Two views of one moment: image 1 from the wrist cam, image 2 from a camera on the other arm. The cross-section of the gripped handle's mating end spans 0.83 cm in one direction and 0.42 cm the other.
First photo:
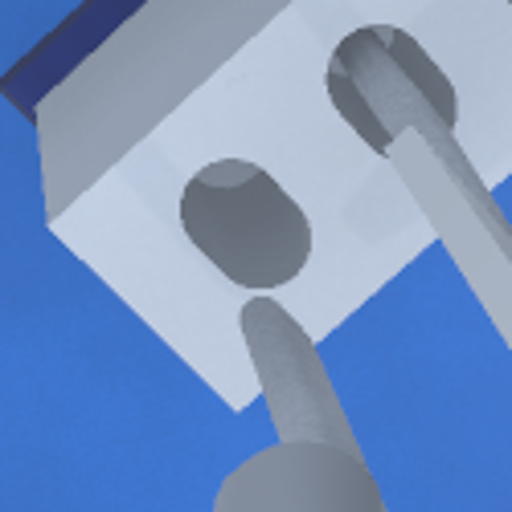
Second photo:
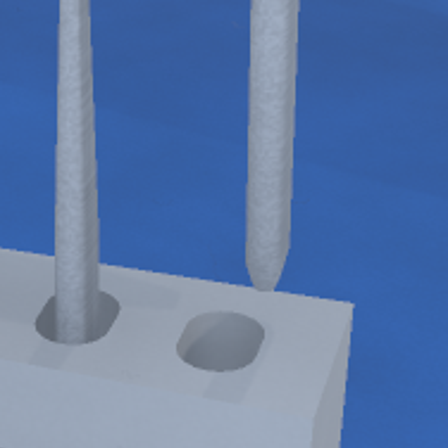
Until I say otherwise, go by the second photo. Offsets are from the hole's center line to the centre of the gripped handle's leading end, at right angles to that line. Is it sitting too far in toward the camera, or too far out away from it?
Too far out away from it
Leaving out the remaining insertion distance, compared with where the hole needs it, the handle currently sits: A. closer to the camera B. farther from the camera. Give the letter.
B
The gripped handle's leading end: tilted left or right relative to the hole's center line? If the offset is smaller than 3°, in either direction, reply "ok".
ok
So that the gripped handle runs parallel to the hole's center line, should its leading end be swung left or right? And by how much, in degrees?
left, 2°
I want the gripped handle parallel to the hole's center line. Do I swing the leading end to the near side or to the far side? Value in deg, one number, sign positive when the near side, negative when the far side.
2
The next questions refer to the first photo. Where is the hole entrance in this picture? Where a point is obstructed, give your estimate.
(246, 225)
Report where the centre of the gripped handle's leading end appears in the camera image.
(271, 321)
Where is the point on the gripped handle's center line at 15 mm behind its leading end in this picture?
(291, 372)
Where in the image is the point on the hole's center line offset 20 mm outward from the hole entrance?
(272, 293)
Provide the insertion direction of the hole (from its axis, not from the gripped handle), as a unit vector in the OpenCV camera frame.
[-0.21, -0.48, 0.85]
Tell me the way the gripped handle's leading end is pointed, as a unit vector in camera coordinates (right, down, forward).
[-0.21, -0.45, 0.87]
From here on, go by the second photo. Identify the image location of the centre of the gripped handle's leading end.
(266, 281)
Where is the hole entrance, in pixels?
(220, 340)
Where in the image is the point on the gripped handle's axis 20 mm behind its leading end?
(271, 140)
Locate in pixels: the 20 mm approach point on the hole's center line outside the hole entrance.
(226, 200)
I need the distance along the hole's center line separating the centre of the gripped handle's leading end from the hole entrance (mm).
5.5 mm
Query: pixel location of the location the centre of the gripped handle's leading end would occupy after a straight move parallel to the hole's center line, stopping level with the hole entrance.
(264, 317)
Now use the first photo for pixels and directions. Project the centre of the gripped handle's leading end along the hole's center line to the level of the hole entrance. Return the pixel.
(264, 302)
